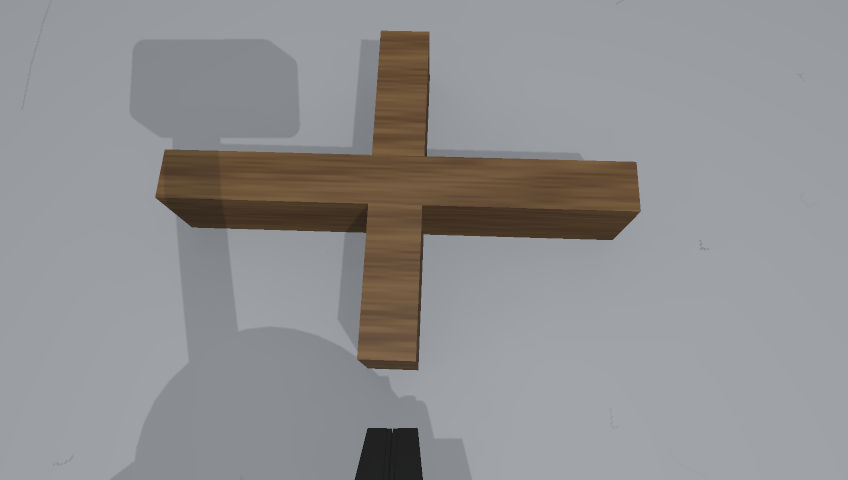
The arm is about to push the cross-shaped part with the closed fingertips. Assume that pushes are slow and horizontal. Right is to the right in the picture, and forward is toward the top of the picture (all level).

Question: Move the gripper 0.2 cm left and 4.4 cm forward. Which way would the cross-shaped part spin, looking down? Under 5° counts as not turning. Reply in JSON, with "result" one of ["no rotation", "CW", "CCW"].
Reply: {"result": "no rotation"}
